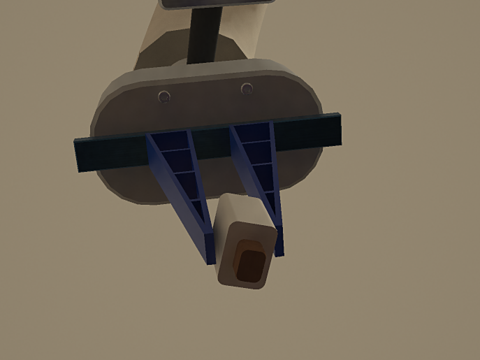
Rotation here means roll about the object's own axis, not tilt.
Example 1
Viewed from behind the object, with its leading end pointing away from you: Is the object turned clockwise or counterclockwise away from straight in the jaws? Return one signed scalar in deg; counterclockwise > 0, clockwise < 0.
17
